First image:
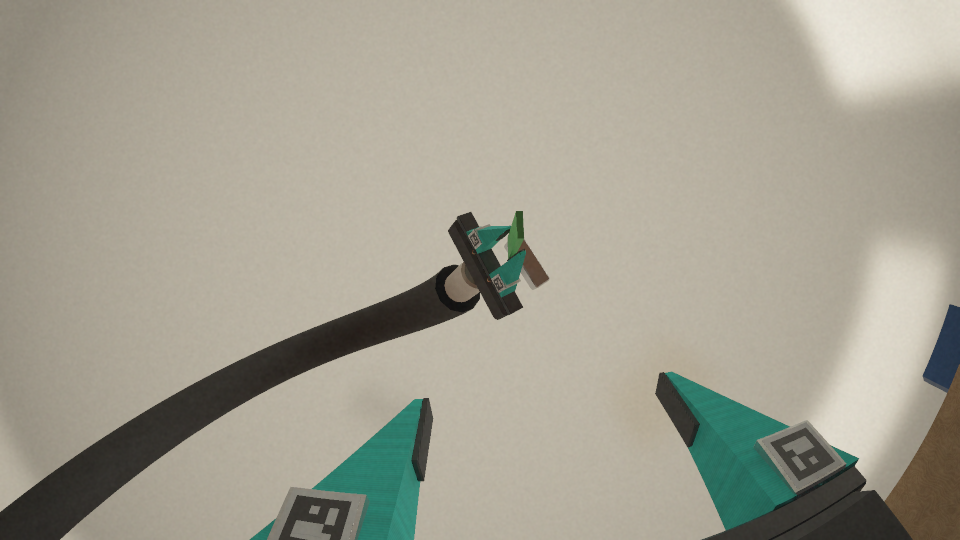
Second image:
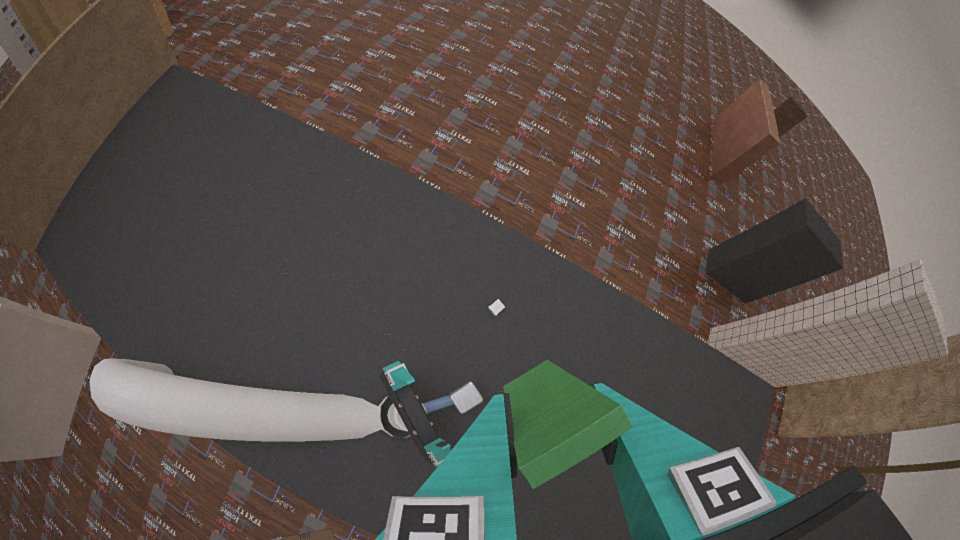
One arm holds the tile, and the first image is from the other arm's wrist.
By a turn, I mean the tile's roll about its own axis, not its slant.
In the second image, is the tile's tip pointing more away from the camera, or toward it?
Away
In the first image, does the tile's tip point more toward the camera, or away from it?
Toward
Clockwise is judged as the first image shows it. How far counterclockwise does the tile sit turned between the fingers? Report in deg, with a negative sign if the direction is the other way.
-27
